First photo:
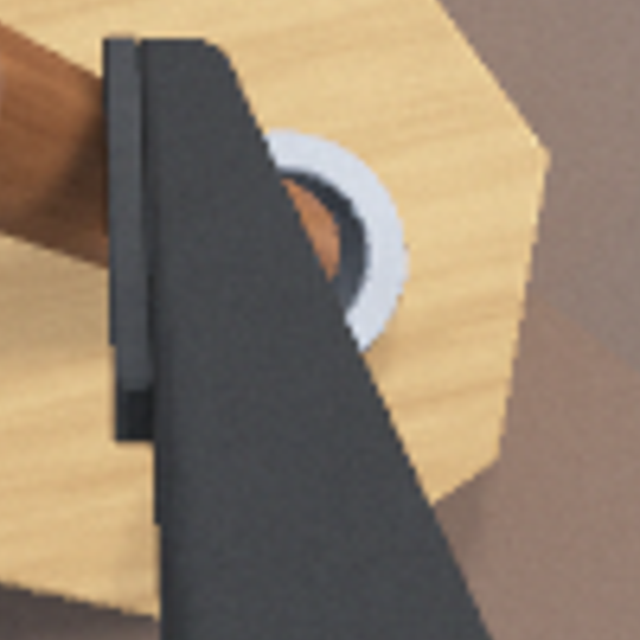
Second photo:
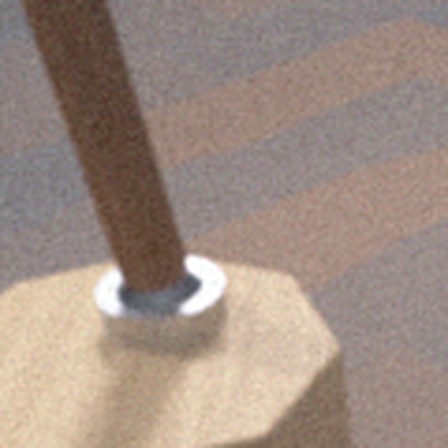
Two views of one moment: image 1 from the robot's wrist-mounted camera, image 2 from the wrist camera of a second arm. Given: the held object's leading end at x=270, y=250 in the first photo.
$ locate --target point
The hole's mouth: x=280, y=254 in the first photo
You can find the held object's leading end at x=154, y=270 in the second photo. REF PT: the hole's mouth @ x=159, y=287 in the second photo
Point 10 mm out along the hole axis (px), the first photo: x=272, y=243
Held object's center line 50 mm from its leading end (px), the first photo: x=60, y=158
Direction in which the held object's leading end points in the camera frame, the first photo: [0.32, 0.20, 0.92]
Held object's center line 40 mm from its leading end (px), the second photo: x=73, y=27
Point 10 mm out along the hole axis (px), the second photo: x=148, y=227
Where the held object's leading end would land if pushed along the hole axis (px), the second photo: x=158, y=289
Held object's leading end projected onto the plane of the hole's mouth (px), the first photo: x=273, y=253
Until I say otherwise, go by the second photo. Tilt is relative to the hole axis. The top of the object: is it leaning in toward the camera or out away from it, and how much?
In toward the camera, 9 degrees
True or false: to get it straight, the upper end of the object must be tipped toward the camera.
False
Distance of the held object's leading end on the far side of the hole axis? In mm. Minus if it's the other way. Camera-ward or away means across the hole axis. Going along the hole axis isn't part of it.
-0.5
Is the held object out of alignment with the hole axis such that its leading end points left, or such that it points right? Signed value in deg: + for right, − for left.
+6
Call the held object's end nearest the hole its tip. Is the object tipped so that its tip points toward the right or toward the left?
Its tip points toward the right.
